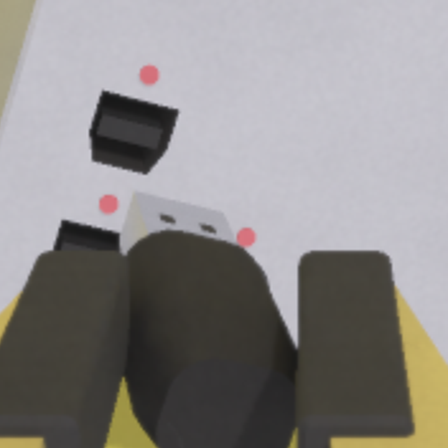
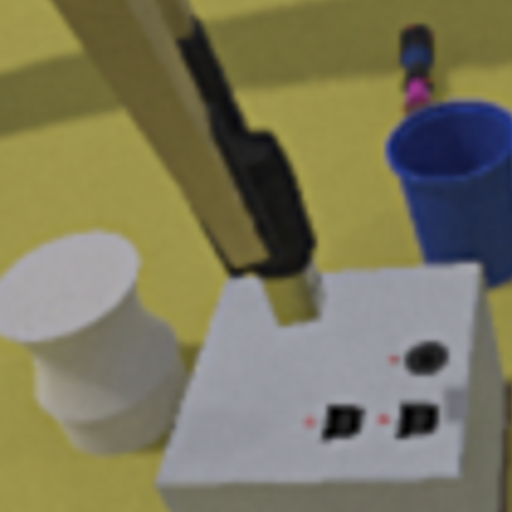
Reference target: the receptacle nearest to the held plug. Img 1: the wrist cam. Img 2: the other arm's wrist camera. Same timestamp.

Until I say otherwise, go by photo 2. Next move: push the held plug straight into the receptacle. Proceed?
Yes. It's lined up and straight, so guide it straight in.
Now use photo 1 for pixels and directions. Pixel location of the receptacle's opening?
[130, 134]
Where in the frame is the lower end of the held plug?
[166, 239]
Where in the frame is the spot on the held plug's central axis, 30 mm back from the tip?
[219, 393]
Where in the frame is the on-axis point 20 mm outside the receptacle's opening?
[152, 200]
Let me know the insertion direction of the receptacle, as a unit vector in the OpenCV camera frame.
[-0.20, -0.29, 0.94]
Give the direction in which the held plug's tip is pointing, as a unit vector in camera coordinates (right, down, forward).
[-0.20, -0.29, 0.94]
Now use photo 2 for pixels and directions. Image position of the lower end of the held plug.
[303, 309]
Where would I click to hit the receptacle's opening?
[343, 422]
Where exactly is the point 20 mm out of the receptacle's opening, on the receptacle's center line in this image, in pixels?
[317, 349]
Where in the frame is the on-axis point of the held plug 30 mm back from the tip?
[253, 169]
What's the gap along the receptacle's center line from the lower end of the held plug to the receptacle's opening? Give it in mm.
30.0 mm
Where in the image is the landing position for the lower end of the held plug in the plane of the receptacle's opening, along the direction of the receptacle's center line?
[343, 421]
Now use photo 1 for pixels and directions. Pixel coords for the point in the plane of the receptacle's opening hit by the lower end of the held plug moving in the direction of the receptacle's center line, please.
[130, 134]
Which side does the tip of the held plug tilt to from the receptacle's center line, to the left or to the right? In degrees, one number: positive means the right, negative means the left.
-0.2
